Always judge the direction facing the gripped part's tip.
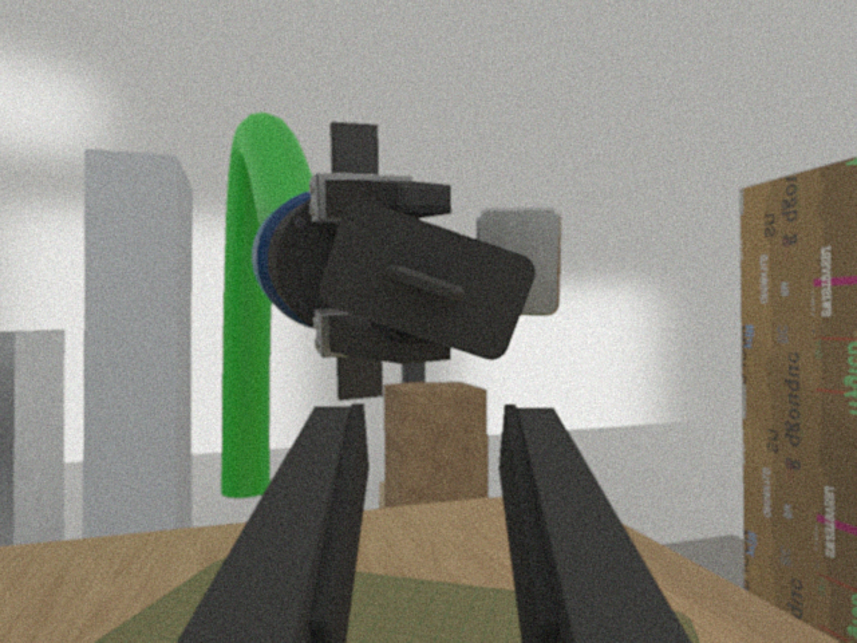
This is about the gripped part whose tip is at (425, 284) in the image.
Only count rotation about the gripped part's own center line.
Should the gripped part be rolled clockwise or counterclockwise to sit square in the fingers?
Counterclockwise
